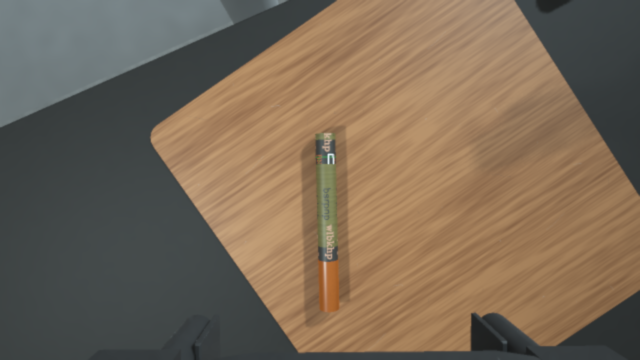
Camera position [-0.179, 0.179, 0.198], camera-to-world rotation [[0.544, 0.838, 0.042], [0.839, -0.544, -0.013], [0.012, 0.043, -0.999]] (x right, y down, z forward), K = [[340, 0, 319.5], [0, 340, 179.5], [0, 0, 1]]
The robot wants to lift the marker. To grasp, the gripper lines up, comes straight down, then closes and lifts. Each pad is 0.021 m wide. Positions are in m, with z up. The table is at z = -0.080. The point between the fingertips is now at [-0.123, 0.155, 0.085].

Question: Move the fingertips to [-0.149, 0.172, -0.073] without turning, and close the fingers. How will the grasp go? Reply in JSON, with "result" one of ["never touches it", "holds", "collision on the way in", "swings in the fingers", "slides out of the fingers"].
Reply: {"result": "holds"}

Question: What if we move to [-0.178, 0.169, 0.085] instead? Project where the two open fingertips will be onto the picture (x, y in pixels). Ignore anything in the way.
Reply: [163, 187] and [419, 186]

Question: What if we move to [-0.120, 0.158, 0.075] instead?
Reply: [238, 333] and [468, 331]

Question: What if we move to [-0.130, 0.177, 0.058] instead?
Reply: [273, 267] and [476, 266]

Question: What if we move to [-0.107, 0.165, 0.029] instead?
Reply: [285, 302] and [453, 301]

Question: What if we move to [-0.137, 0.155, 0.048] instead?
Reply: [225, 274] and [415, 273]

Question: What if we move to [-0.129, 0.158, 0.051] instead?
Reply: [239, 288] and [432, 286]
